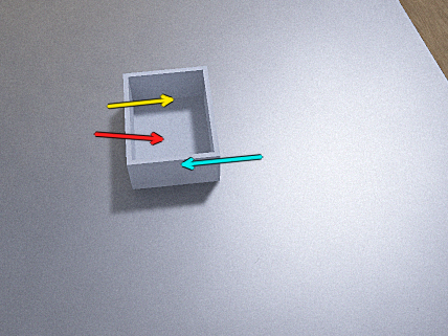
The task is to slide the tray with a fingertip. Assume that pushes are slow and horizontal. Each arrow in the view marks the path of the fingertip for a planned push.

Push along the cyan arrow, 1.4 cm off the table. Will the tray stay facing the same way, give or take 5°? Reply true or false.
false
